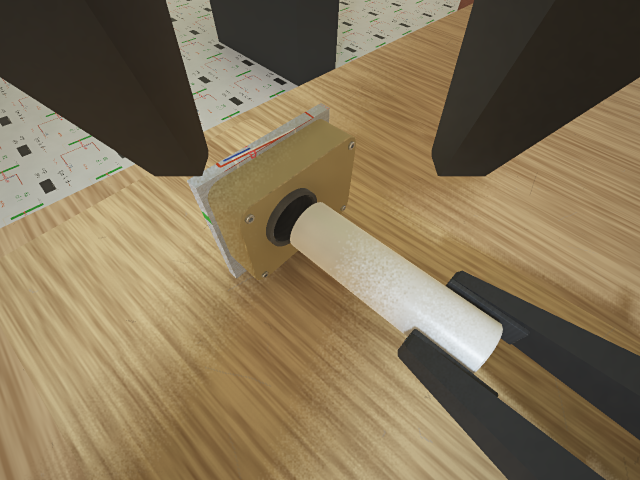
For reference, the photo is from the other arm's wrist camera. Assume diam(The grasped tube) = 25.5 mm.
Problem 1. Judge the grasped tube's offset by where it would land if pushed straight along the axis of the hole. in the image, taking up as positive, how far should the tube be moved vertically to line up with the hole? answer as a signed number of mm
-2.1 mm

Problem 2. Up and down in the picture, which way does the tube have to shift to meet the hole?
Down

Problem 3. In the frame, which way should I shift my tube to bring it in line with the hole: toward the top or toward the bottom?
bottom
